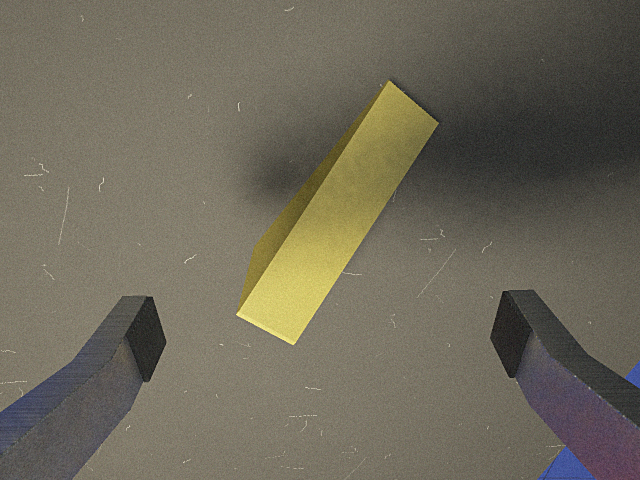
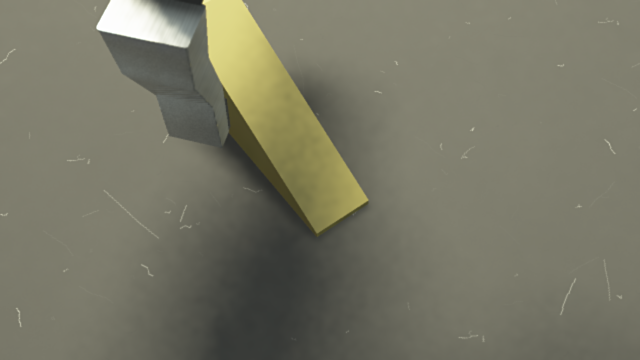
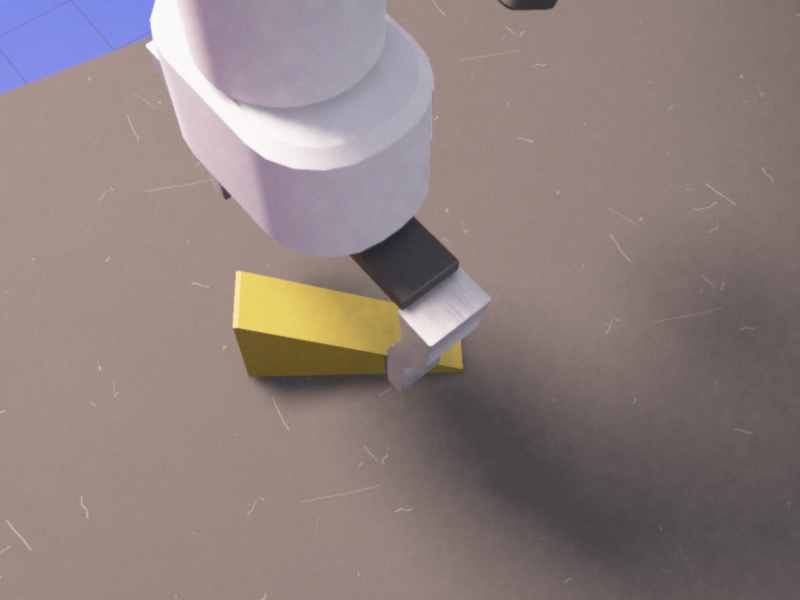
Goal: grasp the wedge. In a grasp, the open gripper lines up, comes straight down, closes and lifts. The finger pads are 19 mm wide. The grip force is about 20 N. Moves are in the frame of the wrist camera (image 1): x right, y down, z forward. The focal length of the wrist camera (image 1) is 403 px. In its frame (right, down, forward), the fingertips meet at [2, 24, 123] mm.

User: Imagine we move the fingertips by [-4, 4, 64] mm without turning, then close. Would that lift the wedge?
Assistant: No.

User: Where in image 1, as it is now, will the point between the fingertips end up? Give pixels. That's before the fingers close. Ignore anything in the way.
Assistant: [315, 300]

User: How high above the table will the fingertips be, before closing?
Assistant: 21 mm

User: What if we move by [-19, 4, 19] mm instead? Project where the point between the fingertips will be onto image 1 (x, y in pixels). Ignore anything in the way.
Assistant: [272, 319]
